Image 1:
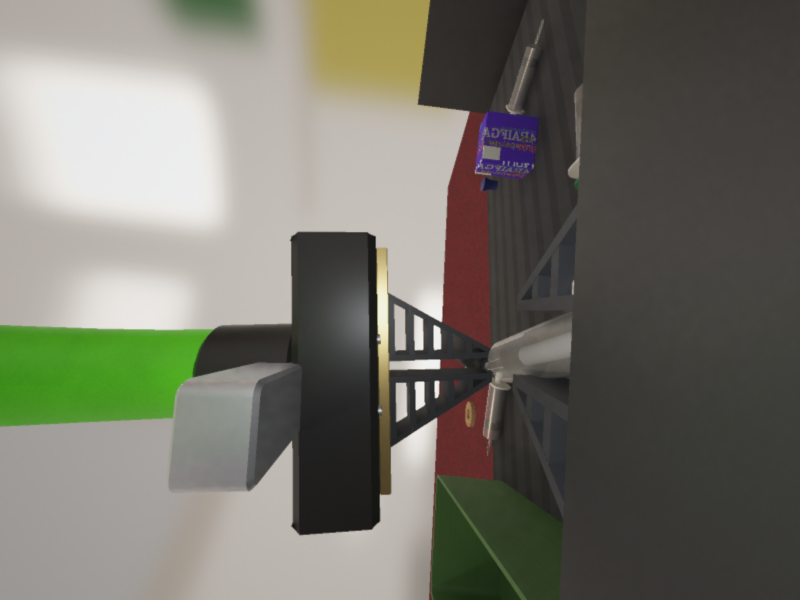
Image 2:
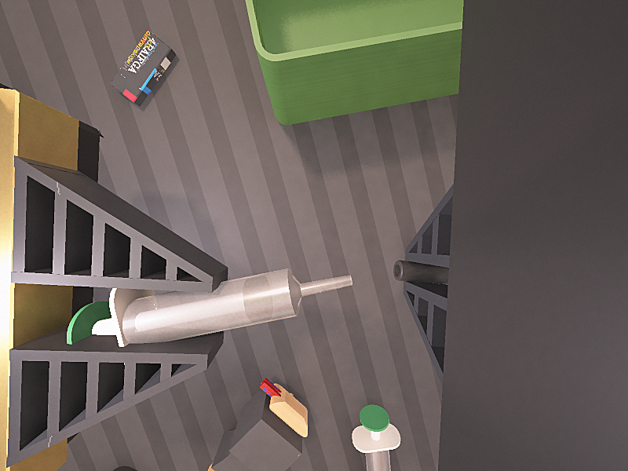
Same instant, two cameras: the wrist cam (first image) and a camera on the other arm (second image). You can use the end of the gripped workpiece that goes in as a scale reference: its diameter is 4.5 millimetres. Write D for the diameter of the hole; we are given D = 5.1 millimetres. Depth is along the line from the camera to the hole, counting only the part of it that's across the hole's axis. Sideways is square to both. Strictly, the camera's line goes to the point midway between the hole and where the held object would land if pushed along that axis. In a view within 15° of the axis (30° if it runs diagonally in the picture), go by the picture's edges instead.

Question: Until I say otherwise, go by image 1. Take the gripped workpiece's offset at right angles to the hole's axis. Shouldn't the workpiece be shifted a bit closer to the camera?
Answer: No
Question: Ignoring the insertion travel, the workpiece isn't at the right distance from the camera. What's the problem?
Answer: It's too close to the camera.
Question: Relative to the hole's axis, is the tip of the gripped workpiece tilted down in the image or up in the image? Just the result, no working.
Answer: down
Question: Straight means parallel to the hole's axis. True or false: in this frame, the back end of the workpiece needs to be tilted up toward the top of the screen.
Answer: False
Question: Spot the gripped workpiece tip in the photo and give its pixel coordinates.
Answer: [488, 366]
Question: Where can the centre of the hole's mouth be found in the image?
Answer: [492, 366]
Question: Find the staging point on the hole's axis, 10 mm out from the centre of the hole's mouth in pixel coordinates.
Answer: [498, 370]
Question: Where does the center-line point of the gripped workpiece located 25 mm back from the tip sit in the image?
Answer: [513, 359]
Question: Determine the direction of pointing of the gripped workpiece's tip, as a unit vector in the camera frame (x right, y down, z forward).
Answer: [-0.09, 0.31, 0.95]
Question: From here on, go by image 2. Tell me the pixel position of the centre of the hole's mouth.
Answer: [397, 270]
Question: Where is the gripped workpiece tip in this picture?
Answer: [351, 280]
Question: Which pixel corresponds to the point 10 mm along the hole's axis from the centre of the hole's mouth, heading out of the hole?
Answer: [372, 268]
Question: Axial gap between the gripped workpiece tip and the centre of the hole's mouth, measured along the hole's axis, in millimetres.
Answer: 20 mm
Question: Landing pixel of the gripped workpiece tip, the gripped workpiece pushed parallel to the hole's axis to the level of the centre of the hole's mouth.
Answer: [406, 283]
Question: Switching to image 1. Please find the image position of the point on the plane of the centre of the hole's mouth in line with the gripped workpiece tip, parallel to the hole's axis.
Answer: [477, 359]
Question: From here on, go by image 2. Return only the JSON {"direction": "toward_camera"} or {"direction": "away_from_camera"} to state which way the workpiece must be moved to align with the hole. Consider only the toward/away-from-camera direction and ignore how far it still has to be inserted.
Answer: {"direction": "away_from_camera"}
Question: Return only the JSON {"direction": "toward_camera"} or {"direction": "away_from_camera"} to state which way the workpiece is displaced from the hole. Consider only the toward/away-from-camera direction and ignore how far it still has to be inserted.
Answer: {"direction": "toward_camera"}
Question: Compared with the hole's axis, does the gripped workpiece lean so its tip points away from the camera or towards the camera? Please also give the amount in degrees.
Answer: 7.0 deg towards
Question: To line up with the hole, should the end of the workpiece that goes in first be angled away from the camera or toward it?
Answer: away
